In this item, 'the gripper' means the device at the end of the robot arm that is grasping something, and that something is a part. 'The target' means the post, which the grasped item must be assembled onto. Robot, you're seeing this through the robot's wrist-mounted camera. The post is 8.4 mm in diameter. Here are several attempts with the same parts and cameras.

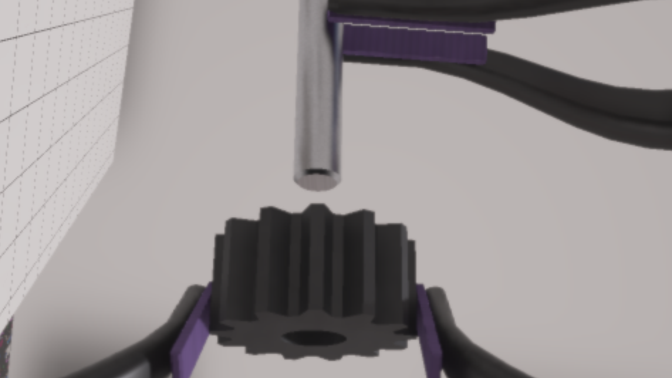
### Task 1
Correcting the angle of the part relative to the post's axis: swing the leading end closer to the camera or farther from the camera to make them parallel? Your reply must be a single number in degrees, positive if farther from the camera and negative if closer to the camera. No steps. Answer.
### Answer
0

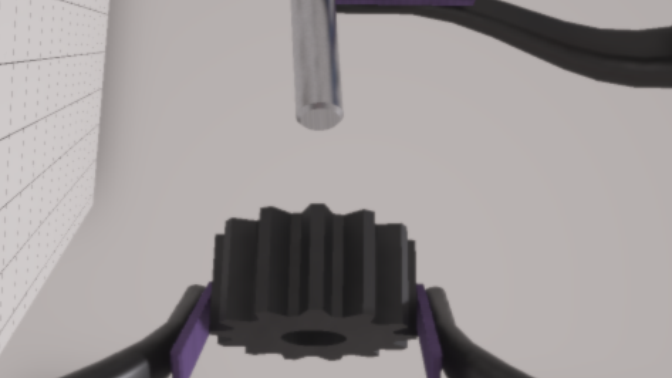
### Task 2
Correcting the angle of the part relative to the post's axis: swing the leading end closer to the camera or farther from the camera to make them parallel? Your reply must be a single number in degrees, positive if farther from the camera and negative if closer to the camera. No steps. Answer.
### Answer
3

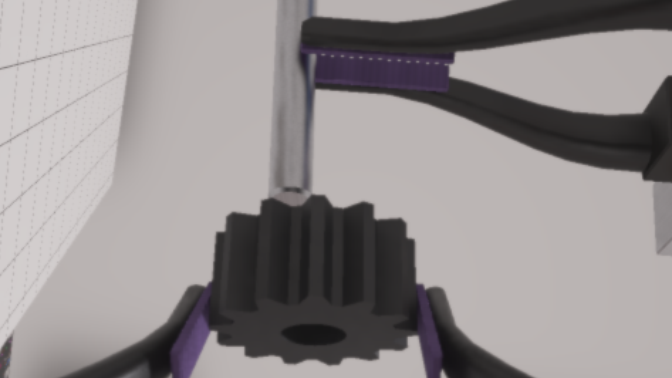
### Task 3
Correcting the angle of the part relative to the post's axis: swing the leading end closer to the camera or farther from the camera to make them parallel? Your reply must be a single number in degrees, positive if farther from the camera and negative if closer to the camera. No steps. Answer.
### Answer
-3

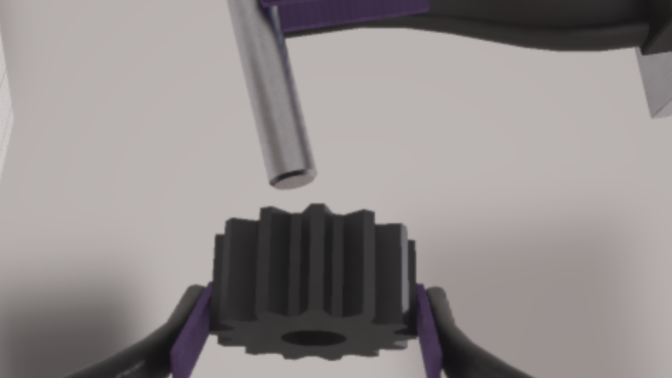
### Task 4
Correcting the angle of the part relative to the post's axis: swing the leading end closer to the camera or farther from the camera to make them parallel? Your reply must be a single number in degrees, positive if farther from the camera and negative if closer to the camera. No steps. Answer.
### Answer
-9

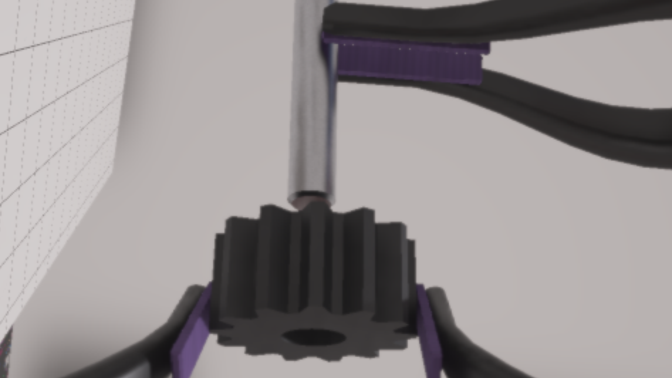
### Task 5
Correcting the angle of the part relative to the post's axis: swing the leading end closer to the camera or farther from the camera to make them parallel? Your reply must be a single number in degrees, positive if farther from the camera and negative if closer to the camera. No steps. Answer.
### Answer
-1

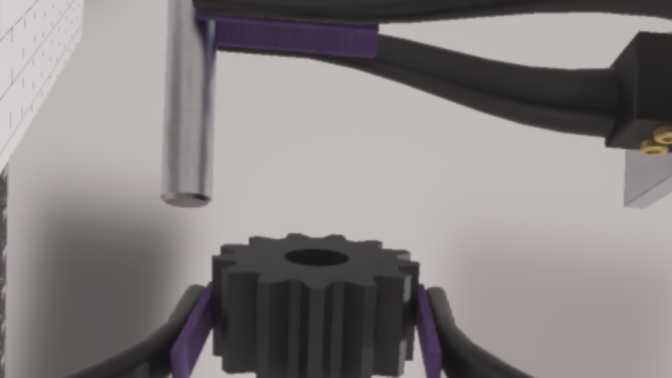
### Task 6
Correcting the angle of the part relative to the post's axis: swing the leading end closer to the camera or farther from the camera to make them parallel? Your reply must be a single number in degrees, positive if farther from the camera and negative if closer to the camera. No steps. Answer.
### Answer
25

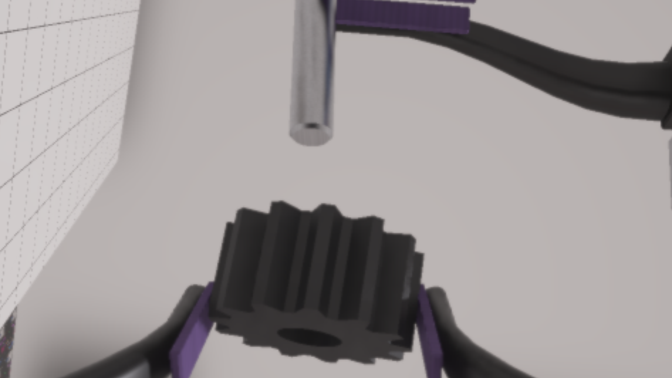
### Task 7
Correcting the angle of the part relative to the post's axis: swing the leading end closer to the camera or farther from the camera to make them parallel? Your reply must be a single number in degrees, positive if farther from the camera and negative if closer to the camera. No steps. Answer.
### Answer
1

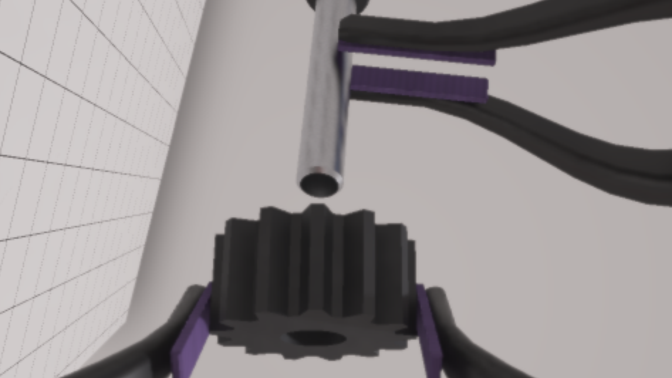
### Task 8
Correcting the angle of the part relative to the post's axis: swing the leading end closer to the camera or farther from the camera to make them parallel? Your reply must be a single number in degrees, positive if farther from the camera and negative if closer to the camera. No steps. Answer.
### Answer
14
